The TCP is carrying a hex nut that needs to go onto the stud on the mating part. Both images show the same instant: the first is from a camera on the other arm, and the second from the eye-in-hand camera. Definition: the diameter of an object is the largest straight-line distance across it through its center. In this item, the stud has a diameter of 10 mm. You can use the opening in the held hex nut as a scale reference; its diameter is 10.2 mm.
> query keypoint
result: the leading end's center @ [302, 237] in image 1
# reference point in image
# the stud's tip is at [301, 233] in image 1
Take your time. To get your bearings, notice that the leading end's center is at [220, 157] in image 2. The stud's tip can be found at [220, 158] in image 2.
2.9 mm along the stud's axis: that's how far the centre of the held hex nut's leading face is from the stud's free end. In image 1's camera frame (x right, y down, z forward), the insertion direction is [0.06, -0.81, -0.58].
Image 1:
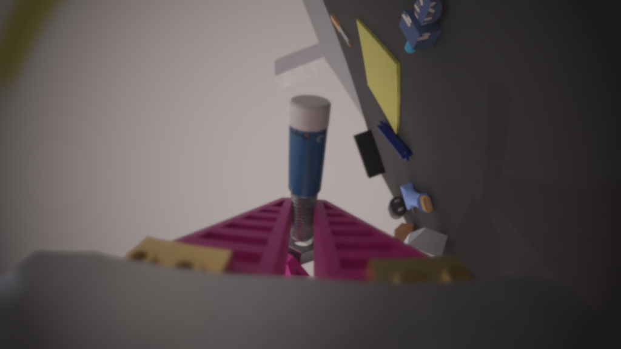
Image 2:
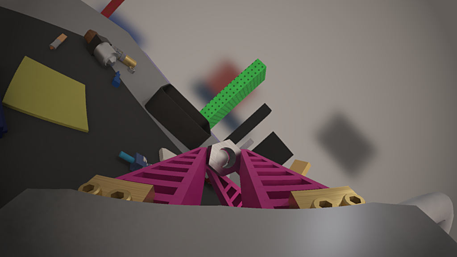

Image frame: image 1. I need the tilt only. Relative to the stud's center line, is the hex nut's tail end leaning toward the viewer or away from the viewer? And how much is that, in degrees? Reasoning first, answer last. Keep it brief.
Leading end at [302, 237]
10 mm back along its center line: [299, 252]
If it were straight, that would be at [301, 250]
The difference has a component of 1.9 px toward the viewer
At about 1.72 px/mm, that's 1.9 / 1.72 = 1.1 mm
Its tail end leans asin(1.1 / 10) = 6° that way, so its leading end points away from the viewer
=> 6° toward

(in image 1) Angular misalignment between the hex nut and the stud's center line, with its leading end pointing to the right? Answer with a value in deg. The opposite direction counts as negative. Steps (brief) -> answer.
Leading end at [302, 237]
10 mm back along its center line: [299, 252]
If it were straight, that would be at [301, 250]
The difference has a component of 1.6 px to the left
At about 2.15 px/mm, that's 1.6 / 2.15 = 0.7 mm
Its tail end leans asin(0.7 / 10) = 4° that way, so its leading end points to the right
=> +4
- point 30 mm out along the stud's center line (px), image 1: [299, 269]
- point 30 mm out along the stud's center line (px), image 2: [235, 155]
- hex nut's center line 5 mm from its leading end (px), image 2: [223, 157]
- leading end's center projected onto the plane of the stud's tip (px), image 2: [219, 158]
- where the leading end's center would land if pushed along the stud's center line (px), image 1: [302, 233]

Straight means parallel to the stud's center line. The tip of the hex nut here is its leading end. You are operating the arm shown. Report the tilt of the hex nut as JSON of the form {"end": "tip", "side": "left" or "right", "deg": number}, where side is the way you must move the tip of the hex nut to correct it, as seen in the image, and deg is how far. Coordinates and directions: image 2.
{"end": "tip", "side": "right", "deg": 7}

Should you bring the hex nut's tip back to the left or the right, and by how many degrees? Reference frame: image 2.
The right, 7°
